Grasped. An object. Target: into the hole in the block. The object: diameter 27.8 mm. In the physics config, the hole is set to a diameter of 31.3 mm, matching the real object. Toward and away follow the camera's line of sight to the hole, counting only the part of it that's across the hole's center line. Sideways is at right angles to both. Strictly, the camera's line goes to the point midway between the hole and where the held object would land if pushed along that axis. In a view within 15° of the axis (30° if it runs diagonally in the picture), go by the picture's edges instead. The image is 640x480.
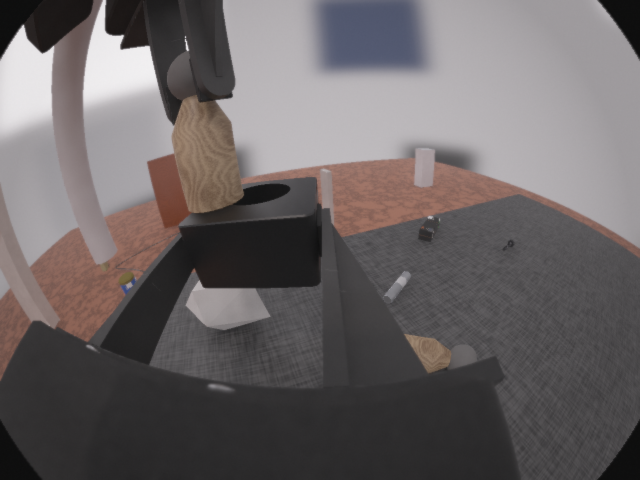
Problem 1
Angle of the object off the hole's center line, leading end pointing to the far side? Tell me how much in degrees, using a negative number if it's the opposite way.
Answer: 0

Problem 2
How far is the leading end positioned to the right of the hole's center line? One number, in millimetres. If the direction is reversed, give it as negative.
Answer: -21.0

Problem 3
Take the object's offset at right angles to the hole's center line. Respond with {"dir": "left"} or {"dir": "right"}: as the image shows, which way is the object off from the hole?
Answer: {"dir": "left"}
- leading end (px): [216, 201]
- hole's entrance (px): [258, 193]
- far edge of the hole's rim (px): [254, 185]
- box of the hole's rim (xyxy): [227, 183, 290, 205]
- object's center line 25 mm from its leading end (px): [204, 150]
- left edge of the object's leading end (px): [190, 208]
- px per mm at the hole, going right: 2.1
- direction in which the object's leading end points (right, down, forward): [0.08, 0.87, 0.49]
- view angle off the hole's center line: 74°
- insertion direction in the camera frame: [0.07, 0.86, 0.50]
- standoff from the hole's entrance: 0.7 mm
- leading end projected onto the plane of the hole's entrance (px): [216, 203]
